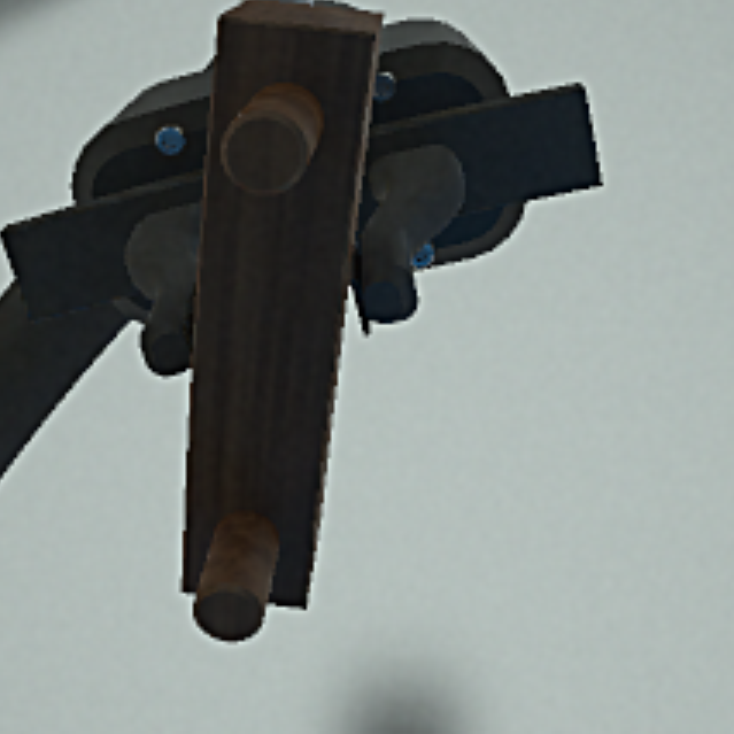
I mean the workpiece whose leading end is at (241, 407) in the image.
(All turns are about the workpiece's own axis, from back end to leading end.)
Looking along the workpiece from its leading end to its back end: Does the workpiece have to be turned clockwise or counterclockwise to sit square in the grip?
Counterclockwise
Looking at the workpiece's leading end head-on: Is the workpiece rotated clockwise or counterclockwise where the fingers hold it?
Clockwise
